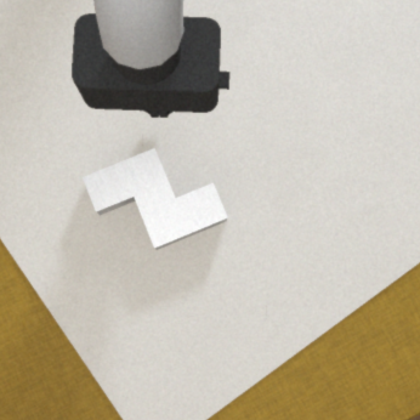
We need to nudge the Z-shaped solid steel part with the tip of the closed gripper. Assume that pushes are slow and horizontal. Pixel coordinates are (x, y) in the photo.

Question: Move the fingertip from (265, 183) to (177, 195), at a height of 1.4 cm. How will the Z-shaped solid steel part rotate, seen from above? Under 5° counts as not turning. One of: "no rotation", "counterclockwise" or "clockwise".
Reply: no rotation
